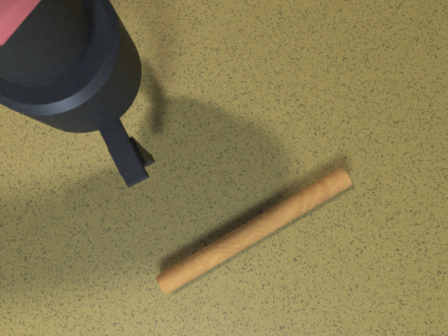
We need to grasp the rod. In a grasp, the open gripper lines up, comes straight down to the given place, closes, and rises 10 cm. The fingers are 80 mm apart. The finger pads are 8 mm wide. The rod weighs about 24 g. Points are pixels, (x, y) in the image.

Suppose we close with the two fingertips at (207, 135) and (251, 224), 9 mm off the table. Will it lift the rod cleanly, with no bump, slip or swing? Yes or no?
No
